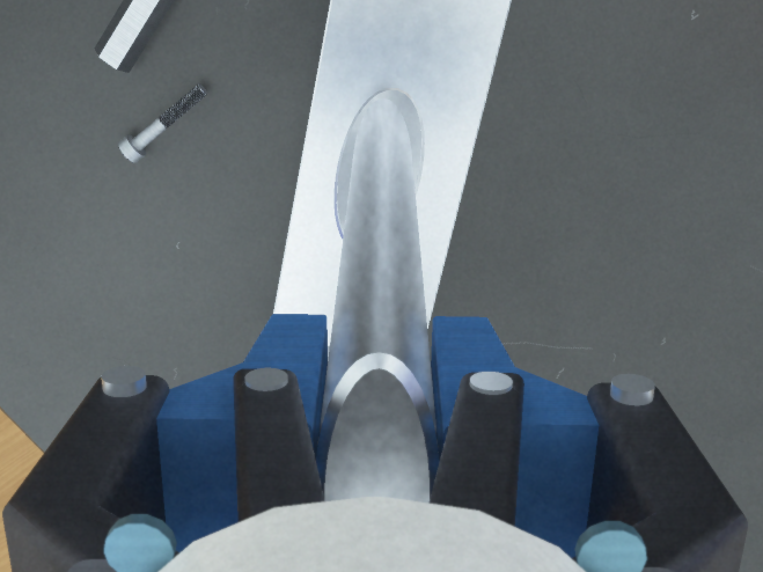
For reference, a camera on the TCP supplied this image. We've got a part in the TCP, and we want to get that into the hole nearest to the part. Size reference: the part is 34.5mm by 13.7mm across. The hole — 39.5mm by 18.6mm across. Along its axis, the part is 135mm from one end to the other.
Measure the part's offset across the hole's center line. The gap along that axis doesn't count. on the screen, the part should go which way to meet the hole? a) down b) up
a
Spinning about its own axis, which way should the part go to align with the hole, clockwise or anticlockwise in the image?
It should go clockwise.
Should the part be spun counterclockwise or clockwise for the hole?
Clockwise
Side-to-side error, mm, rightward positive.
0.9 mm
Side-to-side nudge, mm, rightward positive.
-0.9 mm
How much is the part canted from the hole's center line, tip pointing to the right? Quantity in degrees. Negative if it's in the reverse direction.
0
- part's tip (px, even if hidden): (382, 174)
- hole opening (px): (378, 174)
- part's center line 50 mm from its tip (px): (381, 245)
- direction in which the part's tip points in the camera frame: [0.00, -0.43, 0.90]
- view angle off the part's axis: 15°
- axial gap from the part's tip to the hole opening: 6.7 mm
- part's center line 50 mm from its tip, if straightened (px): (381, 245)
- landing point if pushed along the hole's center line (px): (382, 166)
